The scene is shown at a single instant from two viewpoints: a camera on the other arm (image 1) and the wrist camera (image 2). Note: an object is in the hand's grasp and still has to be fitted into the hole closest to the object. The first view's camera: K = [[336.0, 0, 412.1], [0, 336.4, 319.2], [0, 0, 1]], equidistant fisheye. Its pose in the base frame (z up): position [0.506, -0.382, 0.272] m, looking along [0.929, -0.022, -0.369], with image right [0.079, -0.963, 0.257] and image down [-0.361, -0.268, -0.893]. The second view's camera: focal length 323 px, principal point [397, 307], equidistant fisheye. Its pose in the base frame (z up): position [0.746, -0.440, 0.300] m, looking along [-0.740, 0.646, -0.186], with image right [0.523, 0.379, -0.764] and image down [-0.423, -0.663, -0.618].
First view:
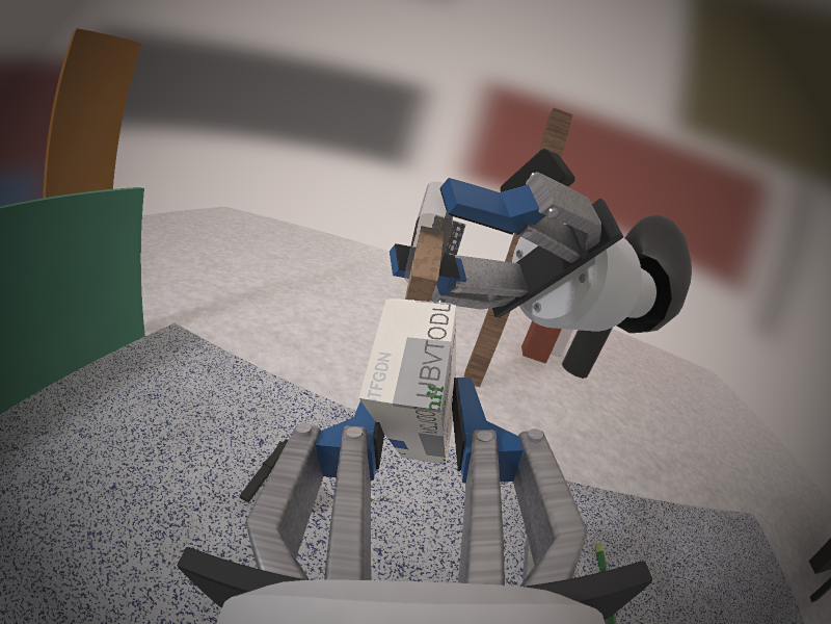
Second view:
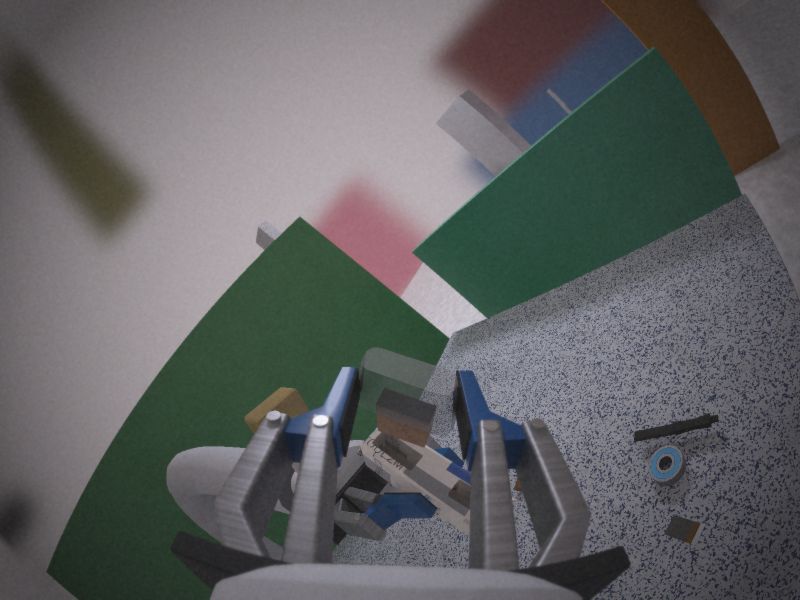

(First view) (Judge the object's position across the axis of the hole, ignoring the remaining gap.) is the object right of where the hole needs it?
no

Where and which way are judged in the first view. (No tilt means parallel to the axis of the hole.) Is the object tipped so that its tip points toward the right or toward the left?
Its tip points toward the right.

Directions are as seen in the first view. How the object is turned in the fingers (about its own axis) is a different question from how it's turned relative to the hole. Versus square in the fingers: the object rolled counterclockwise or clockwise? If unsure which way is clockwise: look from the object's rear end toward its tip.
clockwise

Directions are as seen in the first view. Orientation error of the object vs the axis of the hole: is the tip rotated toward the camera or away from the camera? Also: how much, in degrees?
0°

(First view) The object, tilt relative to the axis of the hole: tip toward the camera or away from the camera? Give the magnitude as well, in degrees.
0°

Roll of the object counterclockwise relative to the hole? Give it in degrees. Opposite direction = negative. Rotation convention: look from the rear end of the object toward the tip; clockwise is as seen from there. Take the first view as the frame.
15

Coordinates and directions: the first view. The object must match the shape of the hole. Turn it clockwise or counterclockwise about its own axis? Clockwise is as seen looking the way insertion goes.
clockwise

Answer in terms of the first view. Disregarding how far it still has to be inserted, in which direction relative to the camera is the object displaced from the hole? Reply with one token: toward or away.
away
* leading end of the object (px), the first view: [418, 297]
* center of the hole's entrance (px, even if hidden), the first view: [429, 327]
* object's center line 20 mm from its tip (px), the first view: [425, 257]
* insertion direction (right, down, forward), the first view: [-0.18, 0.82, -0.54]
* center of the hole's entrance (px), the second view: [397, 449]
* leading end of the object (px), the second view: [404, 431]
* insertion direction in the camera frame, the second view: [0.01, 0.73, 0.69]
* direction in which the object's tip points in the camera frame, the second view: [-0.01, 0.75, 0.67]
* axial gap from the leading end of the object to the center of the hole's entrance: 11.9 mm
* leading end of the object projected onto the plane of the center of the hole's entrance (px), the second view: [404, 441]
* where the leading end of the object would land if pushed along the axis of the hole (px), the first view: [412, 325]

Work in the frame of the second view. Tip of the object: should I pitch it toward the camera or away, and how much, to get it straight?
Away, 2°

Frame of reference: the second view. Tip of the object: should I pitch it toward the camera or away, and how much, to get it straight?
Away, 2°
